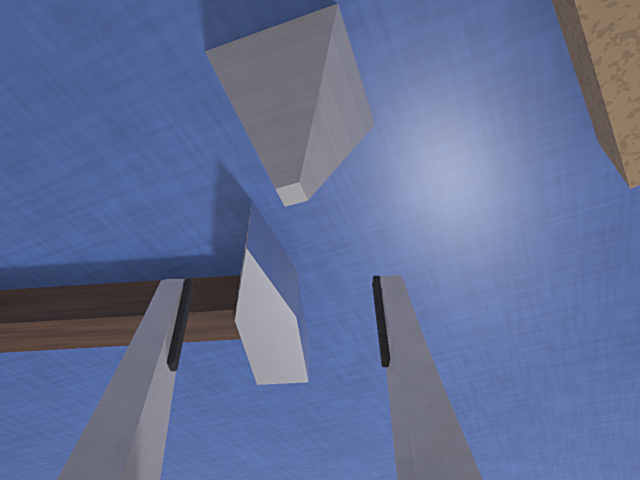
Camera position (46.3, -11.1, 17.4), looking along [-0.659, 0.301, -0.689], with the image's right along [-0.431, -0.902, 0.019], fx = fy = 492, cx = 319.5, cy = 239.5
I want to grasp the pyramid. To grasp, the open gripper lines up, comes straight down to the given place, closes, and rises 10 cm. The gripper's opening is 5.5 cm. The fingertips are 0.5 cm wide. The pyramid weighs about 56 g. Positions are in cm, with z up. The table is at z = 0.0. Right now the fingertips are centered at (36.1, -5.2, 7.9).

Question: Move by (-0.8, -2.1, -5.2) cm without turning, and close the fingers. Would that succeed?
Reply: No
